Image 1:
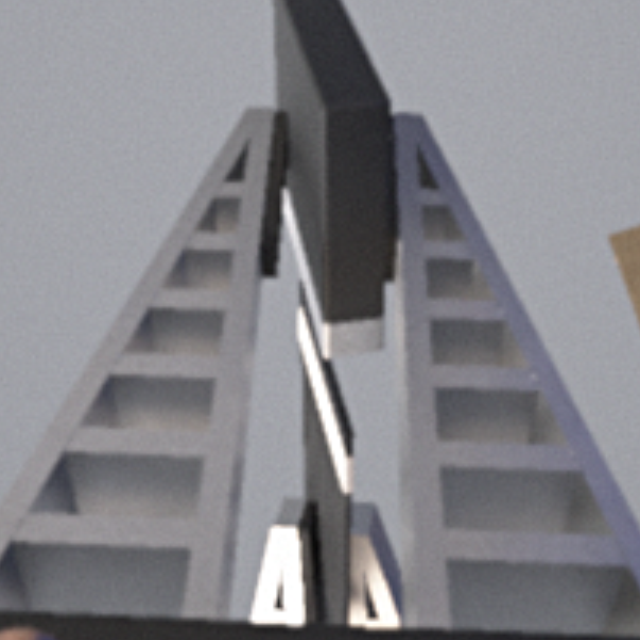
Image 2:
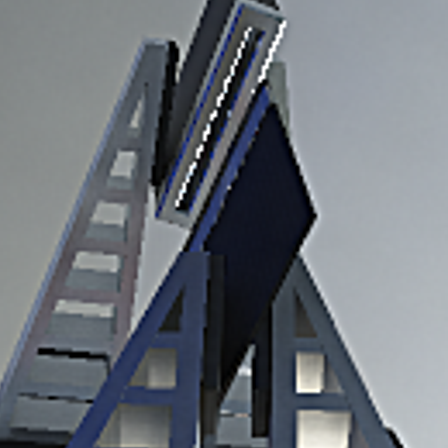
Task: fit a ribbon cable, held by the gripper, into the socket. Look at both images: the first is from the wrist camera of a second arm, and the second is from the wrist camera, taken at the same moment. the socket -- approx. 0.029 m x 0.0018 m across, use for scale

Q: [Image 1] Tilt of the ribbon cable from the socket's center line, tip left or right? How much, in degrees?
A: 0°
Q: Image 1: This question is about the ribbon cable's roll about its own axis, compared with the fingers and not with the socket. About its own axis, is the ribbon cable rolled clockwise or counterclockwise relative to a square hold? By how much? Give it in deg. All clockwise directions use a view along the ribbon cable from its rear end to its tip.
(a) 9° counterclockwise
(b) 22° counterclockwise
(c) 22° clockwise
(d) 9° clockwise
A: c
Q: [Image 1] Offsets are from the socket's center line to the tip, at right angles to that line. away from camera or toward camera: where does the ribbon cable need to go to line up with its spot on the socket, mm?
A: away from camera, 3 mm
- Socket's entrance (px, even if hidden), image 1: (325, 261)
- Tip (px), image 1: (323, 349)
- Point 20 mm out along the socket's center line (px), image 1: (325, 382)
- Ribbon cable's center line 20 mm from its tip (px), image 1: (324, 460)
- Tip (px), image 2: (221, 172)
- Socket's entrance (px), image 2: (218, 124)
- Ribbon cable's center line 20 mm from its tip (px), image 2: (233, 234)
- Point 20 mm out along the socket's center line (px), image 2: (229, 176)
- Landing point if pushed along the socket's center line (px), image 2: (215, 143)
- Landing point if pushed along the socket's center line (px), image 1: (323, 276)
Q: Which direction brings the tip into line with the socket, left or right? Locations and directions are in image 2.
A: Right
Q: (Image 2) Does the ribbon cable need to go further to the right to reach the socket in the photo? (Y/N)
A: Y
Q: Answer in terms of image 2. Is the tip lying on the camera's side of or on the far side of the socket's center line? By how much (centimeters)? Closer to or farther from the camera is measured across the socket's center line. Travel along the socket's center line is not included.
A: 0.3 cm to the far side
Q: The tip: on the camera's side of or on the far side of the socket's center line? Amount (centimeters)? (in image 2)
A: 0.3 cm to the far side
